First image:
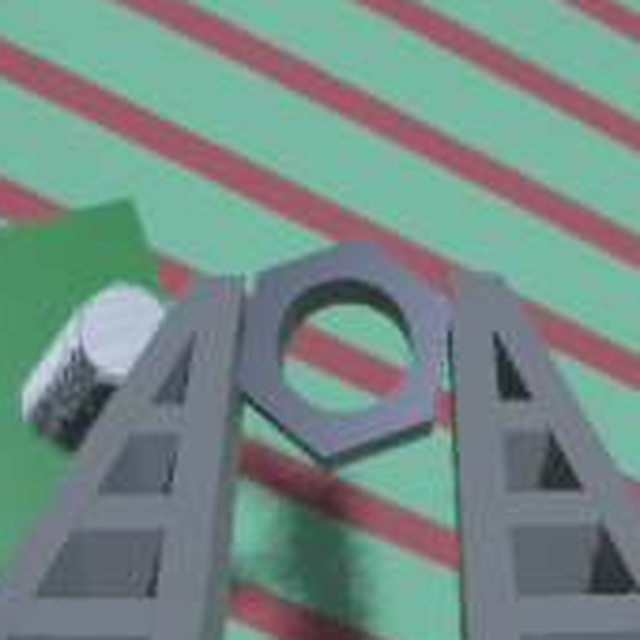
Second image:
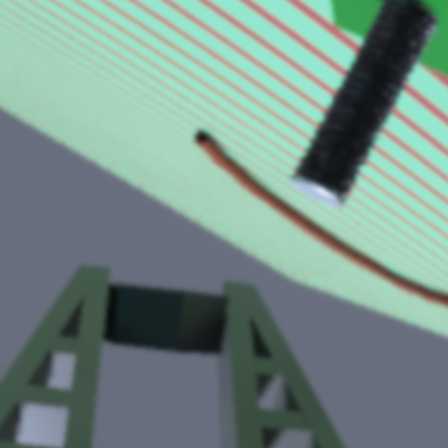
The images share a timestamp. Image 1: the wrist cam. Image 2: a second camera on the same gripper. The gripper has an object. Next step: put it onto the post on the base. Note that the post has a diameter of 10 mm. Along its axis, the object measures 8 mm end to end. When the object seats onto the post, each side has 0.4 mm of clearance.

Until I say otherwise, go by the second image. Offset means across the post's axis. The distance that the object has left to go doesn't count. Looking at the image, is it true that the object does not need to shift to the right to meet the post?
No
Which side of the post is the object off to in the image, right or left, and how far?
Left, 13.0 mm
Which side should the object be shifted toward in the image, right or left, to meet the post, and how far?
Right, 13.0 mm
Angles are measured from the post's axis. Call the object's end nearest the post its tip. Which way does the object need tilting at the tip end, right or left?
Right
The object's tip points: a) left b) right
a
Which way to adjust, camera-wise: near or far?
Far.
